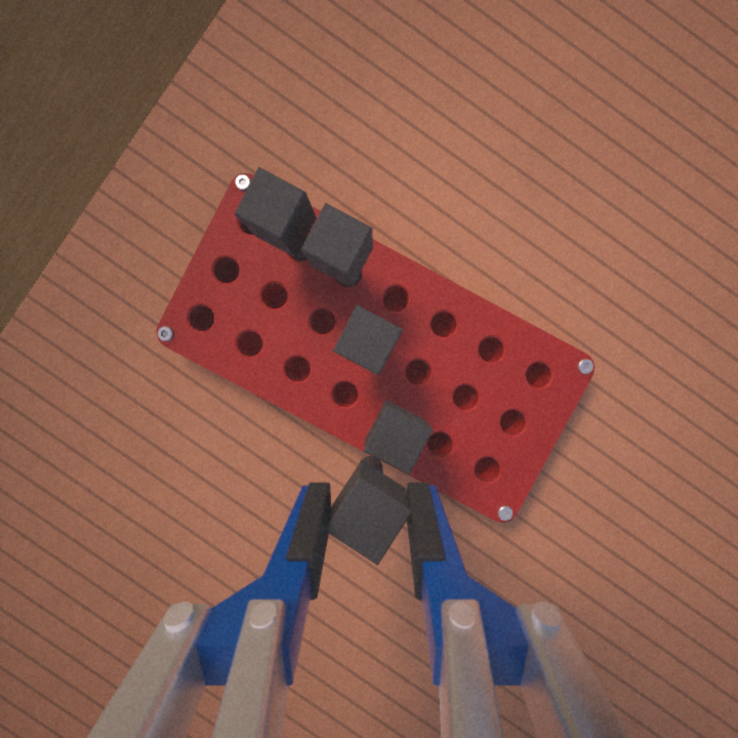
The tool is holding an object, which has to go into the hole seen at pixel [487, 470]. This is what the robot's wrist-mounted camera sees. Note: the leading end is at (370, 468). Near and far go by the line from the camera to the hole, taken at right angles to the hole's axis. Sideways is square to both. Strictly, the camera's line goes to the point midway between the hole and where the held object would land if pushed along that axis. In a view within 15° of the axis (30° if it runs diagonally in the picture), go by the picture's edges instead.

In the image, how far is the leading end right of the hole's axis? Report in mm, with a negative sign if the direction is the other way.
-45.4

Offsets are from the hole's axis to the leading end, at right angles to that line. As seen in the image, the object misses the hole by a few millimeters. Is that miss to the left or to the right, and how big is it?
To the left, 45.4 mm

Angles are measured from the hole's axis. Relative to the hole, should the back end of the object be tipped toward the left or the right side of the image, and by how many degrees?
Toward the left side, 2 degrees

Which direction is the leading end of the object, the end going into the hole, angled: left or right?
left

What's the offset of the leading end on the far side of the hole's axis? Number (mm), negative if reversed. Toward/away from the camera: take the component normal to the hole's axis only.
-26.3

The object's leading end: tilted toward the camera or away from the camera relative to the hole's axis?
Away

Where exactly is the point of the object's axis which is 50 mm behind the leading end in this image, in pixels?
(368, 515)

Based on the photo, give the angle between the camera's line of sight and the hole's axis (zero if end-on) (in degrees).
24 deg

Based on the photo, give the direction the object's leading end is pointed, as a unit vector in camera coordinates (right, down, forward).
[-0.01, 0.02, 1.00]

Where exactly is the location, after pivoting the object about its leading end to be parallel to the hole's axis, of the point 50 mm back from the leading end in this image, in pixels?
(366, 523)

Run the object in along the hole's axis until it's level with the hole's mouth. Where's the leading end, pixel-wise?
(370, 462)
